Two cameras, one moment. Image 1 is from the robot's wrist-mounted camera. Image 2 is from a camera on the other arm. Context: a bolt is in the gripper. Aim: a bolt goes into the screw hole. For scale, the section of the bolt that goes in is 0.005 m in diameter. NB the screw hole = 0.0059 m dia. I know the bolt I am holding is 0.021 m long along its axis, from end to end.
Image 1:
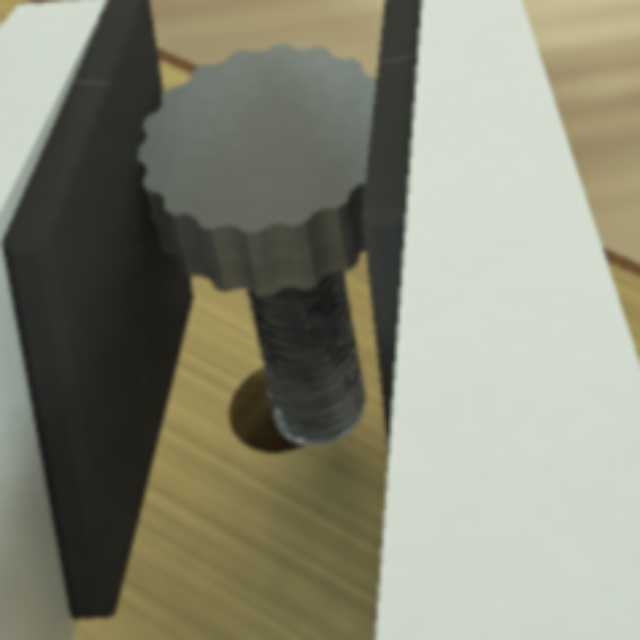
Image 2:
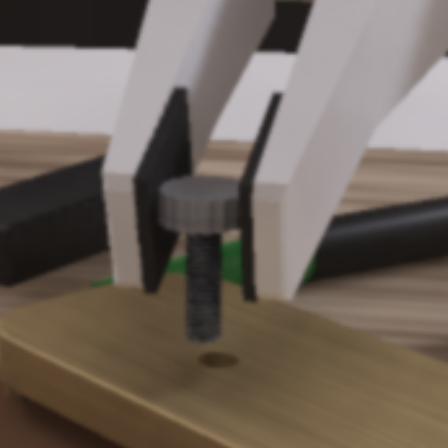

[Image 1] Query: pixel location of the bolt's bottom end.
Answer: (320, 408)
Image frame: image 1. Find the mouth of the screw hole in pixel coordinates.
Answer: (282, 406)
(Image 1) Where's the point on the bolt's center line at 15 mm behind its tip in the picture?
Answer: (283, 215)
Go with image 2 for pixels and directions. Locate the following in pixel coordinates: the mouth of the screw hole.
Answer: (217, 359)
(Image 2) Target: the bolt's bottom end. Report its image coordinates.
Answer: (203, 337)
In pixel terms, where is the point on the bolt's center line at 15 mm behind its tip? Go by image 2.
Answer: (204, 230)
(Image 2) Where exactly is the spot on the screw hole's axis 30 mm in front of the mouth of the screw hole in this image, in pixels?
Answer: (226, 135)
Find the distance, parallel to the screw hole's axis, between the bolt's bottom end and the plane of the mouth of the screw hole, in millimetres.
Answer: 2 mm
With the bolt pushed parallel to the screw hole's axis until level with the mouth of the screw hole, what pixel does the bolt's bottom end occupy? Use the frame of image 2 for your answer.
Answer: (202, 353)
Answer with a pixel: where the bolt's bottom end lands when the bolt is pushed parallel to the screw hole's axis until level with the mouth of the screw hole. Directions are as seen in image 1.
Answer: (326, 432)
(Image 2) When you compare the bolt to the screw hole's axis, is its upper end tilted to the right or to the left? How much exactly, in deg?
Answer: 1.3° left
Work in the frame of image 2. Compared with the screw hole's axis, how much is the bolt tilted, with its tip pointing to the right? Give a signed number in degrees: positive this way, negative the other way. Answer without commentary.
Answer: 1.3
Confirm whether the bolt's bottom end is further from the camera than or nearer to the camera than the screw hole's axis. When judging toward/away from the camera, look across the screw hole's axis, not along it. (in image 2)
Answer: Further
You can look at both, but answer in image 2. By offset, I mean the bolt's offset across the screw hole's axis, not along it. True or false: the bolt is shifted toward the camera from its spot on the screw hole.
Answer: False
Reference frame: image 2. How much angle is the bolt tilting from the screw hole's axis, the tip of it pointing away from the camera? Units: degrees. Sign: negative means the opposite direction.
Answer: 1.3
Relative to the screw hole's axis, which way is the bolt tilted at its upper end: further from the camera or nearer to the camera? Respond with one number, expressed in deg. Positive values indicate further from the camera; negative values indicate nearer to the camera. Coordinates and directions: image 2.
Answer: -1.3
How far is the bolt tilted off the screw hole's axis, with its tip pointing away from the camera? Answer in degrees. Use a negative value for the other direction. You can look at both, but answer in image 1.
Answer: -1.2
